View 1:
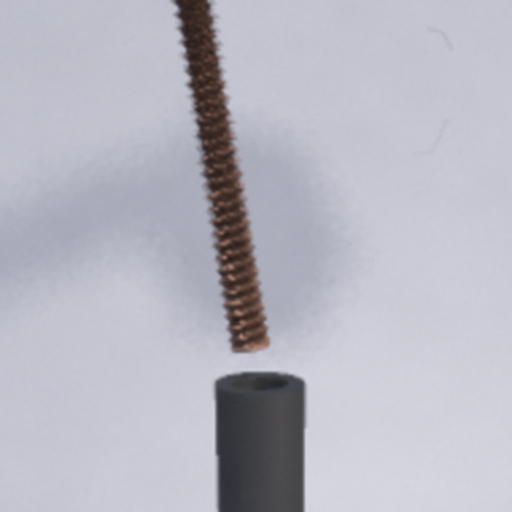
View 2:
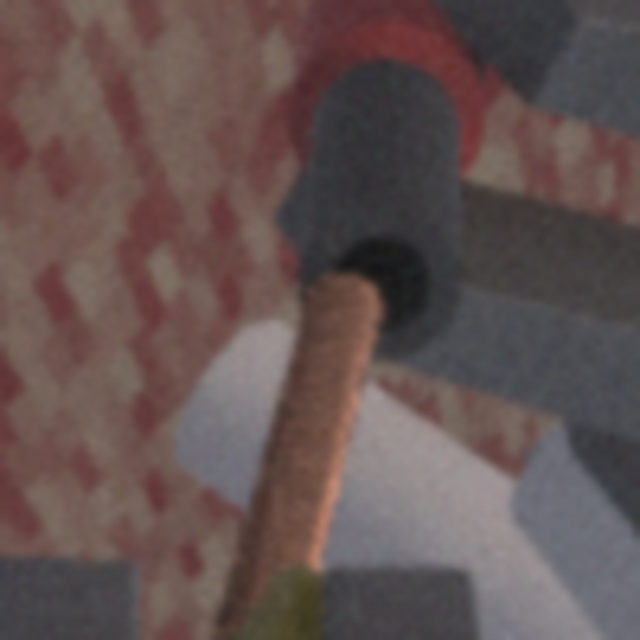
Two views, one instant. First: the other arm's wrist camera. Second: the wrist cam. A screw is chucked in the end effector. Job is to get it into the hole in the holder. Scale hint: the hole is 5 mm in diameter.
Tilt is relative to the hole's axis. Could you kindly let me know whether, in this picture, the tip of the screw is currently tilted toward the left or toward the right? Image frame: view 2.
The tip is tilted toward the right.
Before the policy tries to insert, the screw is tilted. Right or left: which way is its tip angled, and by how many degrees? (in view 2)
Right, 6 degrees
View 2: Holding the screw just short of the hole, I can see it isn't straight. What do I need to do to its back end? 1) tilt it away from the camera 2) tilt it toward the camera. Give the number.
2
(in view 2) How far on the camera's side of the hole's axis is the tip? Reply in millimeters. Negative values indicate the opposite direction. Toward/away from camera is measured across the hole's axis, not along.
-0.1
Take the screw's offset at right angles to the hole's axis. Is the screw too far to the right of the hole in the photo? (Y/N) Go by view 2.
N
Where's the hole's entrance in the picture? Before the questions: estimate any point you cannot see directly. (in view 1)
(260, 382)
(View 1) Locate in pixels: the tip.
(250, 348)
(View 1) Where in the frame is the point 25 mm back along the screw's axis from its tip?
(201, 54)
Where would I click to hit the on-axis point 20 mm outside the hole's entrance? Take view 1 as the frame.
(257, 152)
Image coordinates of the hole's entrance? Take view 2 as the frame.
(379, 285)
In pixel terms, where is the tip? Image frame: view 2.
(343, 306)
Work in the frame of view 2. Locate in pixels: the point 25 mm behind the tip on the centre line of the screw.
(270, 584)
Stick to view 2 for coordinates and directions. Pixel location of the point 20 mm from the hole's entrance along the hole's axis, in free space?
(372, 452)
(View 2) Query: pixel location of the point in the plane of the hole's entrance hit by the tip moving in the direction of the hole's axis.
(344, 284)
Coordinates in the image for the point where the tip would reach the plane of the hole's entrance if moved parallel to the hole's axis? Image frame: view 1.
(251, 378)
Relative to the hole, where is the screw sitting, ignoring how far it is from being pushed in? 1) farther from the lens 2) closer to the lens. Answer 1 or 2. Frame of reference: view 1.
1
